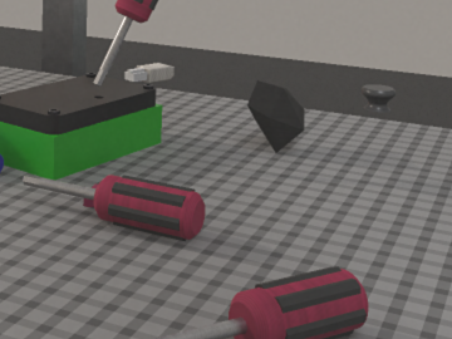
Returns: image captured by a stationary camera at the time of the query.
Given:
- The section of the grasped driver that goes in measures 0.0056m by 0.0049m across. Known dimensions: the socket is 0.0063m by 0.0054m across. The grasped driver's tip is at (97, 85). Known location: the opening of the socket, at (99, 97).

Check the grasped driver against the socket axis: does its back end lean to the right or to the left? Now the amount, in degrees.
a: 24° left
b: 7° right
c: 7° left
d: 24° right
d
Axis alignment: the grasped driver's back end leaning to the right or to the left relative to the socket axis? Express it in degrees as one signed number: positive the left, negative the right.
-24
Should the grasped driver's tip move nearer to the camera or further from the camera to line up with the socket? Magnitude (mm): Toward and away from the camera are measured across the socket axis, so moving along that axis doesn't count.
Unclear from this view: somewhere between 2.0 mm nearer and 12.0 mm further. I'd look again from closer, or from another side.
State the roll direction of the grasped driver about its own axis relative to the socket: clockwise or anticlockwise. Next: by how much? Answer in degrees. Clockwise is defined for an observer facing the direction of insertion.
Hard to tell from this view: somewhere between 37° clockwise and 25° anticlockwise. I'd look again from closer, or from another side.
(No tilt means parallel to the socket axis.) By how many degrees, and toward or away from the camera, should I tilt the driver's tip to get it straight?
10 degrees, away from the camera.
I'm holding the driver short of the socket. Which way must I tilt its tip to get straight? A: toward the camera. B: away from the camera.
B
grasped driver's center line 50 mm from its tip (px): (132, 9)
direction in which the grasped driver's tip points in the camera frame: [-0.43, 0.90, 0.00]
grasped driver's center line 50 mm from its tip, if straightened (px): (99, 2)
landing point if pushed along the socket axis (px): (96, 98)
